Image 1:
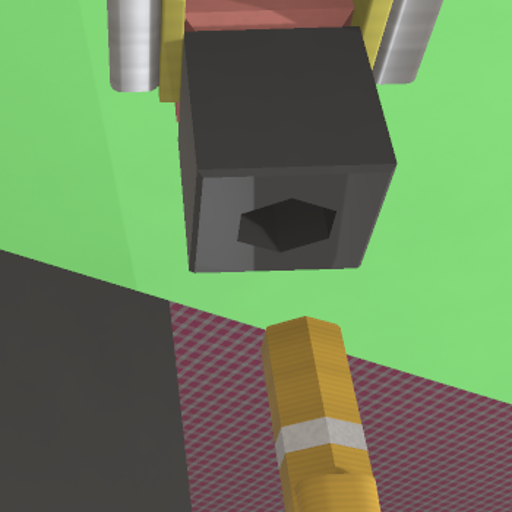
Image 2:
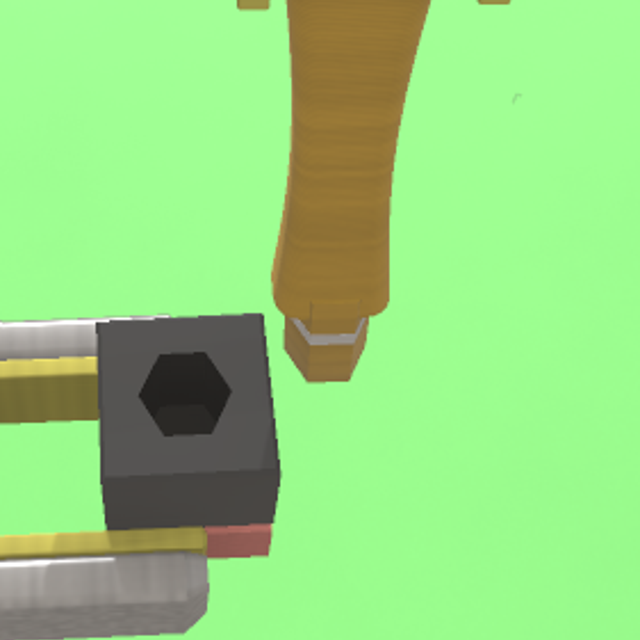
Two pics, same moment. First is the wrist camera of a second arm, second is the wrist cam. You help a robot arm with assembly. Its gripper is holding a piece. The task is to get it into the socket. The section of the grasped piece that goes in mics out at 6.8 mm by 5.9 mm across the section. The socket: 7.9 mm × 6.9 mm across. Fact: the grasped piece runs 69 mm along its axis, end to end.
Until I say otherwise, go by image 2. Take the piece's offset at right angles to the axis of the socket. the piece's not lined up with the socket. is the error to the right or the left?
to the right

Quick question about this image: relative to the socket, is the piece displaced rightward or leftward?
It's displaced rightward.

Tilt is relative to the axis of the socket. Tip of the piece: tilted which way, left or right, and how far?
2.2° to the right

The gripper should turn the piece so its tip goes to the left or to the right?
So the tip goes to the left.

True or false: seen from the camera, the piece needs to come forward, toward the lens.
True
